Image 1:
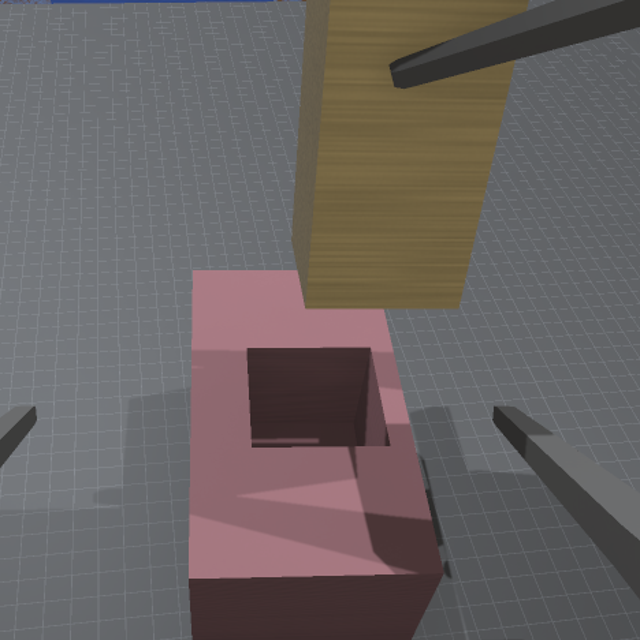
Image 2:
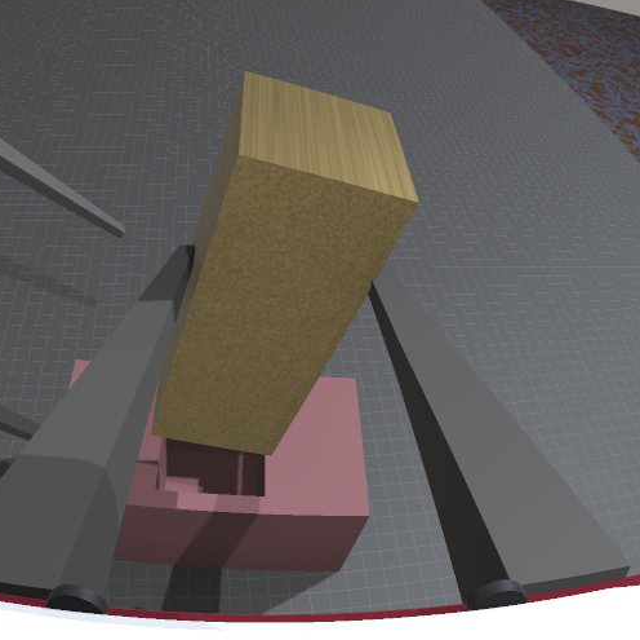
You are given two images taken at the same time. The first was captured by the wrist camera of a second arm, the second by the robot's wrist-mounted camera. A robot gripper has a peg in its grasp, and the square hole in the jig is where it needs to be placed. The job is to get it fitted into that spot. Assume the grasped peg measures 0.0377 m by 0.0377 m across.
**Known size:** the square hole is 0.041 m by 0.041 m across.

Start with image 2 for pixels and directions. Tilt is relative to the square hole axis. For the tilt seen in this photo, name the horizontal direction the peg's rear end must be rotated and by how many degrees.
Left, 12°
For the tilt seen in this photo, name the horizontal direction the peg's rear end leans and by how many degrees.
Right, 12°
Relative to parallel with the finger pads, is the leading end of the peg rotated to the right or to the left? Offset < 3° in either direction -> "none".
left
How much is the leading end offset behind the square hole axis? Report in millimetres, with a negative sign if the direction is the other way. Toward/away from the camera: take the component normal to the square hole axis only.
-9.5
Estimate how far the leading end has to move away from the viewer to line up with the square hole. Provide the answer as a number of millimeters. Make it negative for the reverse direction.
+9.5
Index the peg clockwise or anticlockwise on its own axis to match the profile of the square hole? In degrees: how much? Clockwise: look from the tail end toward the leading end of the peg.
0°
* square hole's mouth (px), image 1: (314, 394)
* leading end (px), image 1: (369, 272)
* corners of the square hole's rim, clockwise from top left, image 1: (246, 347), (370, 347), (390, 446), (251, 447)
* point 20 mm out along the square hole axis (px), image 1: (321, 349)
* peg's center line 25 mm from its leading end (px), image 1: (382, 179)
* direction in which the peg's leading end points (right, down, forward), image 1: [-0.03, 0.78, 0.62]
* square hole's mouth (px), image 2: (212, 447)
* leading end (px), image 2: (215, 396)
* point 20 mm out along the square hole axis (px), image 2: (214, 419)
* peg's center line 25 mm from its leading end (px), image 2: (235, 349)
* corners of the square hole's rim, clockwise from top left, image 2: (166, 401), (265, 407), (264, 496), (155, 489)
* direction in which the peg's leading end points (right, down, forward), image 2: [-0.29, 0.72, 0.63]
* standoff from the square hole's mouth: 48.2 mm
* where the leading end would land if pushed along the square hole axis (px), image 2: (212, 468)
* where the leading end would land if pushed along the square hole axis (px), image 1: (344, 393)
